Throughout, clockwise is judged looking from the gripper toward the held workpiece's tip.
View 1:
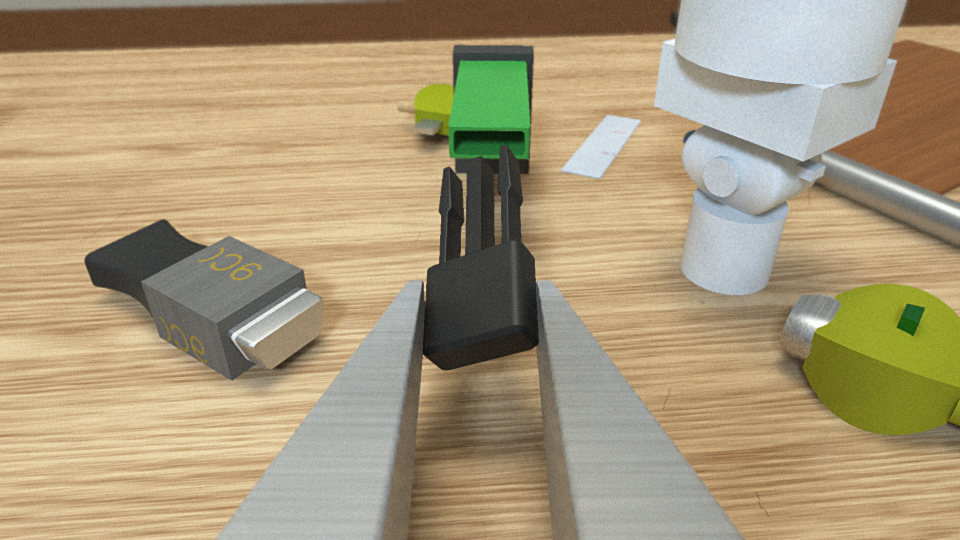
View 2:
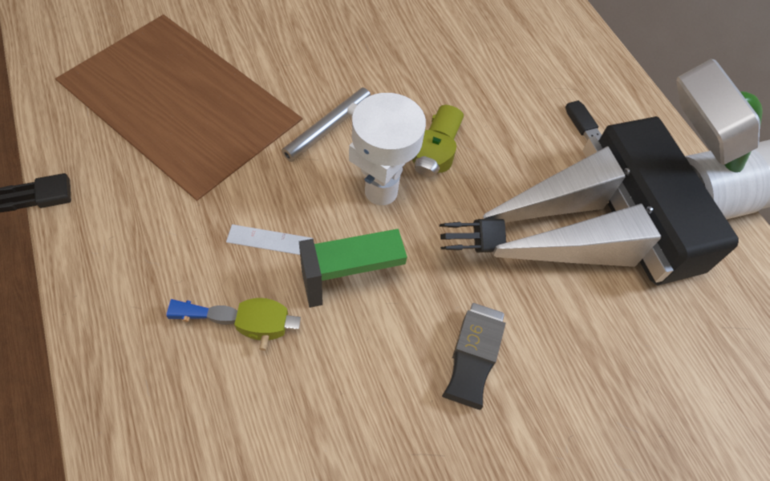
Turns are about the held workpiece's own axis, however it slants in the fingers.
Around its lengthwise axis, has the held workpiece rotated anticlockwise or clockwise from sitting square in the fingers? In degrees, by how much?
28° anticlockwise
